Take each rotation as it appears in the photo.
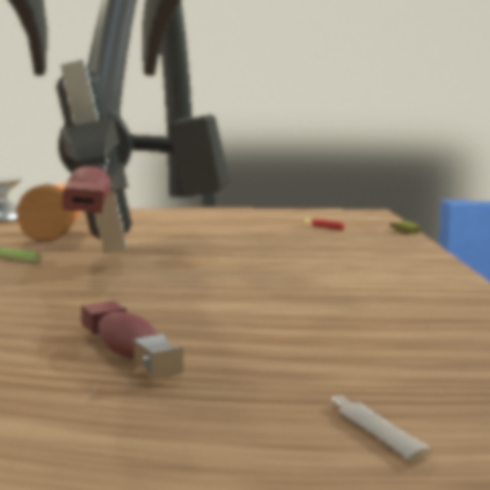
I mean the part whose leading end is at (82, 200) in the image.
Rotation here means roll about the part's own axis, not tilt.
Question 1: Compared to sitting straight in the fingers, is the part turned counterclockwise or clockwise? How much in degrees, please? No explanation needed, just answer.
Clockwise, 17°
